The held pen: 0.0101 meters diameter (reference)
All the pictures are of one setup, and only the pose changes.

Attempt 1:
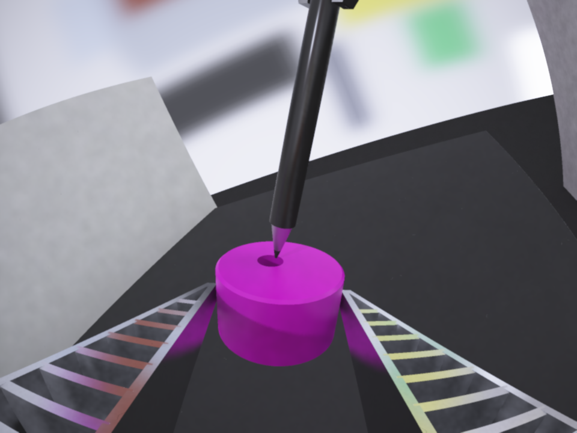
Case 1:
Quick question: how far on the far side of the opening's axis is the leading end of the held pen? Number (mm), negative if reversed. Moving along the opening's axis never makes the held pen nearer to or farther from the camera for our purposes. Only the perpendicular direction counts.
1.3
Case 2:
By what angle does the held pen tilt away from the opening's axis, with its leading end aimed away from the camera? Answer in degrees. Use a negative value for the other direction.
6

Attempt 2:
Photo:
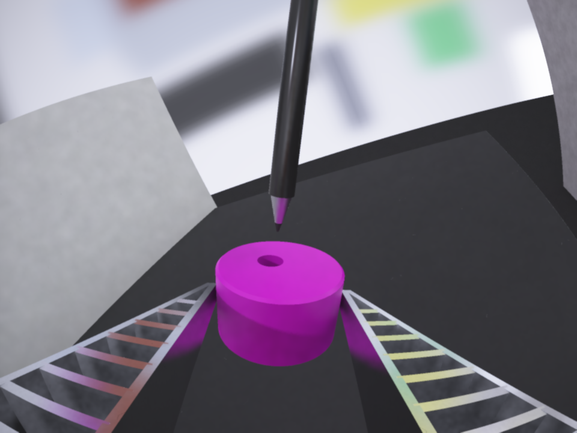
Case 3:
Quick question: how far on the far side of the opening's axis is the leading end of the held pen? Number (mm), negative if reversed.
6.5
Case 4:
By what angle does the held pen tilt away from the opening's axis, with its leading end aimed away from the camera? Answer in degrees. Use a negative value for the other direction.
2

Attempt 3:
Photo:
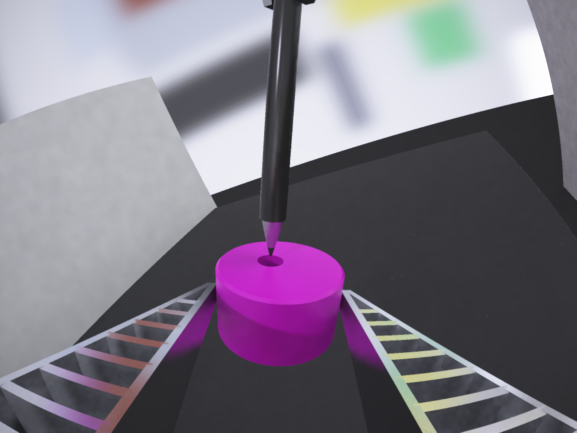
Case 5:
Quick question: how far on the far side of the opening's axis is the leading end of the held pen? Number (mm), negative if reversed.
0.0
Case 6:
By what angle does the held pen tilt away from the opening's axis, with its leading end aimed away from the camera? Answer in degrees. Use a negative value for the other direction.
0

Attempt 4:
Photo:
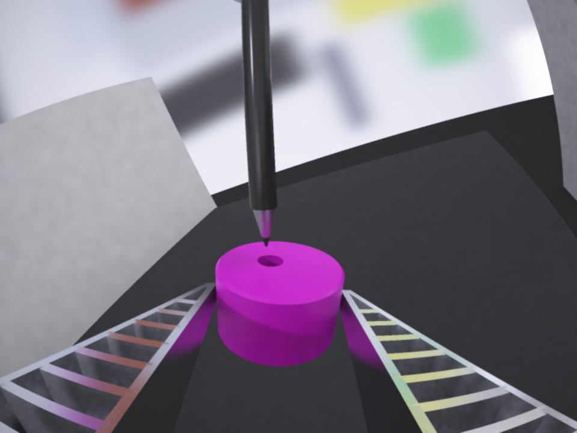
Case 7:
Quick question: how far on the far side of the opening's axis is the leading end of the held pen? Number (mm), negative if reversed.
-0.8
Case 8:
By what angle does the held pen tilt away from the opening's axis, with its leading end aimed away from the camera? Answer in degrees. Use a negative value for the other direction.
-2

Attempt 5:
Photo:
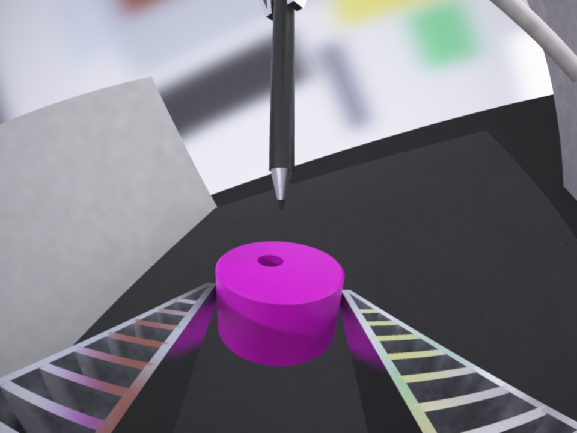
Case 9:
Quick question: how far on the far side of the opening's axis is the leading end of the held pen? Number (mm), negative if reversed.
3.1
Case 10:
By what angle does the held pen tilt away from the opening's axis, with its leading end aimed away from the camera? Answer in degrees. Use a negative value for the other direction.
-22
